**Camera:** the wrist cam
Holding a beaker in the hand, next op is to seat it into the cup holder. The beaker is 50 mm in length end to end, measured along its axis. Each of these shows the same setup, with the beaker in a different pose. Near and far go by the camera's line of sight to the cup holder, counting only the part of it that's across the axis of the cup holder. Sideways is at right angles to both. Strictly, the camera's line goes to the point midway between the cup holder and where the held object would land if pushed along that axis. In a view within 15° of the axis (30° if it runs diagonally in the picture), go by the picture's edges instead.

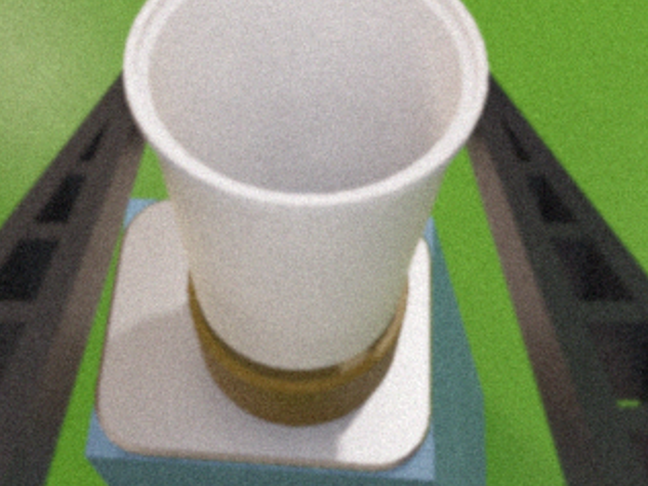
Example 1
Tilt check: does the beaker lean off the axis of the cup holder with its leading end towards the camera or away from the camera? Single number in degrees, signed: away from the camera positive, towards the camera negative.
-10.2

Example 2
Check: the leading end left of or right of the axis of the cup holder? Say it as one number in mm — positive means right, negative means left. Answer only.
0

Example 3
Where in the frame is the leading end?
(298, 272)

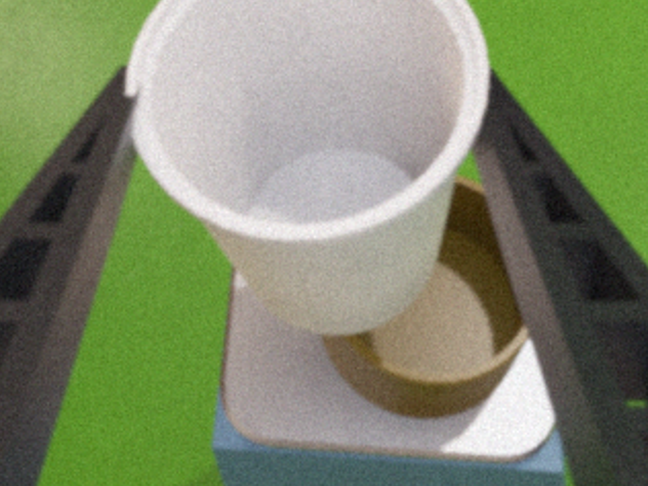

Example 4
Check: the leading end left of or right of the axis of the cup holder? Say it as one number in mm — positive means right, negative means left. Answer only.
-16

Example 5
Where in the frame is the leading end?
(337, 235)

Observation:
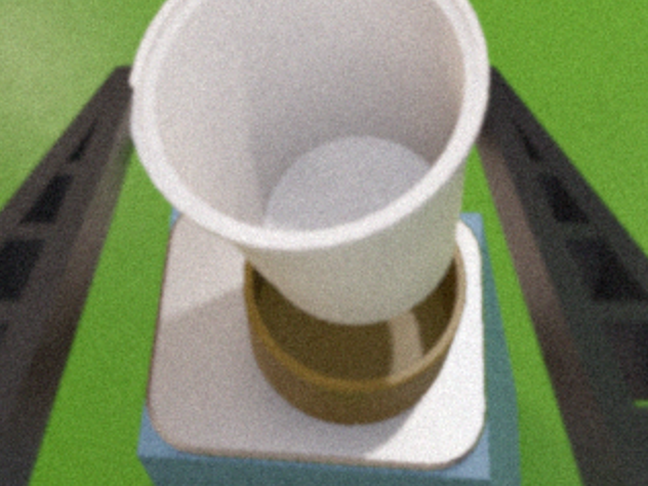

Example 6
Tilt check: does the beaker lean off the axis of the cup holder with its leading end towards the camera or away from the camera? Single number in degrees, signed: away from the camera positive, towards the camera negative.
3.2

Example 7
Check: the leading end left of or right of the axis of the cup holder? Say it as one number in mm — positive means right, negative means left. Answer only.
-1

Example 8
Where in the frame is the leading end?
(357, 224)

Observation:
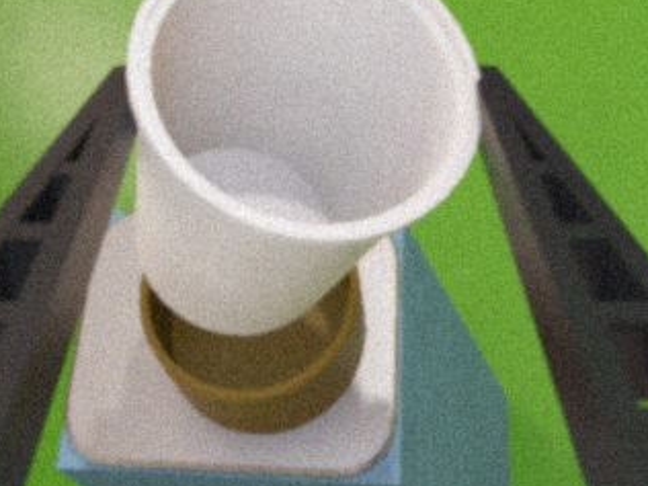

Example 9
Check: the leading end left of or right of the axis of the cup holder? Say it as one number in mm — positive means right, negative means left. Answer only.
1

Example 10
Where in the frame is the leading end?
(237, 235)

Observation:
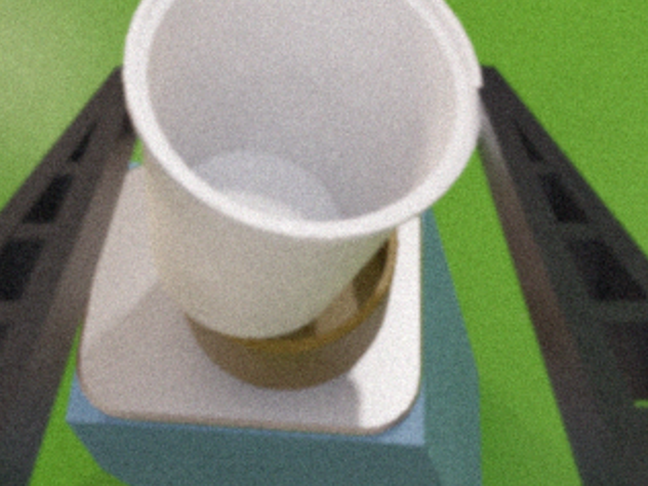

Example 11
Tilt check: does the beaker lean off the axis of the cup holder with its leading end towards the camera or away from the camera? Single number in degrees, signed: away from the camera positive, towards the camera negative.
-0.6

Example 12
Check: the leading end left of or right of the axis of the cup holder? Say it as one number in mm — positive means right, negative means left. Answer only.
-5

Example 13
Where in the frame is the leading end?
(251, 238)

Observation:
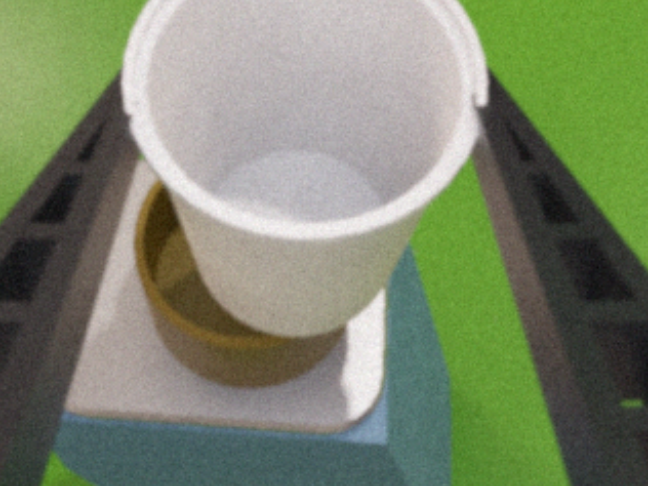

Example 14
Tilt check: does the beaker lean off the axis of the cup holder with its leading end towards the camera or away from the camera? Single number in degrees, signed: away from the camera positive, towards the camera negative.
-0.4

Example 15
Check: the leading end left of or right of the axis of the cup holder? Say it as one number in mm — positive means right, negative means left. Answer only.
8

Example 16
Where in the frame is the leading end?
(295, 237)

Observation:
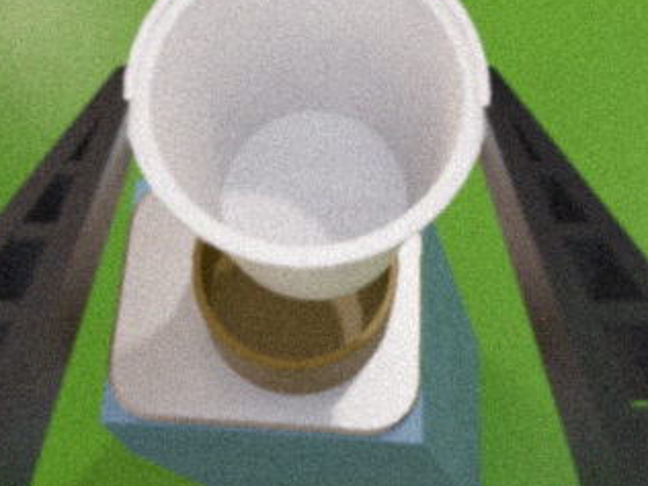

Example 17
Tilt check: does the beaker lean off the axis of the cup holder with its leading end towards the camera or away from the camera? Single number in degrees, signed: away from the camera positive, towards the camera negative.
4.6

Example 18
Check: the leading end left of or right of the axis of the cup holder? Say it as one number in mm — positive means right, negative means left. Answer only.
4

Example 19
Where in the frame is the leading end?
(314, 200)

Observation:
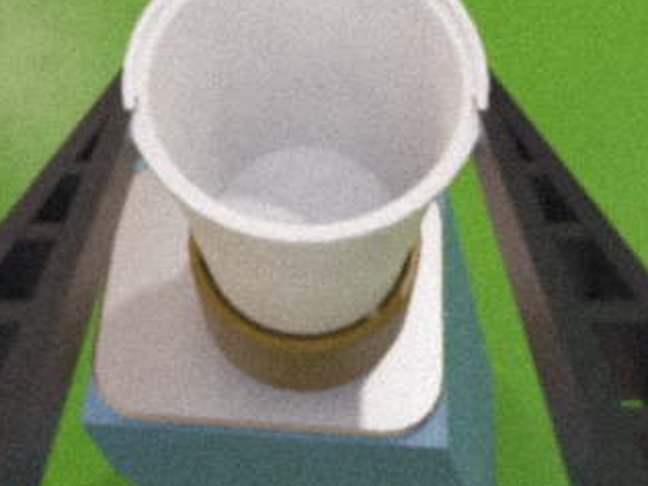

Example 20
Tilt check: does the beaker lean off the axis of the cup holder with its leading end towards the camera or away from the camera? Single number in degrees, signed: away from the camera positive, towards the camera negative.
0.0

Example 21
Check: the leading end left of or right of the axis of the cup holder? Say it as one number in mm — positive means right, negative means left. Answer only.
0

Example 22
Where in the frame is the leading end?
(305, 234)
